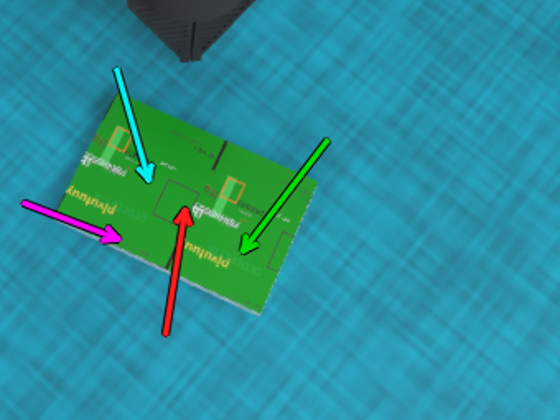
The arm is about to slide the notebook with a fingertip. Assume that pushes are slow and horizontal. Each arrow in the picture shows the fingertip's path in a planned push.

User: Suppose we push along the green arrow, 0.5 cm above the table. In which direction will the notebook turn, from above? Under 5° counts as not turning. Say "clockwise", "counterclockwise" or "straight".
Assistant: clockwise
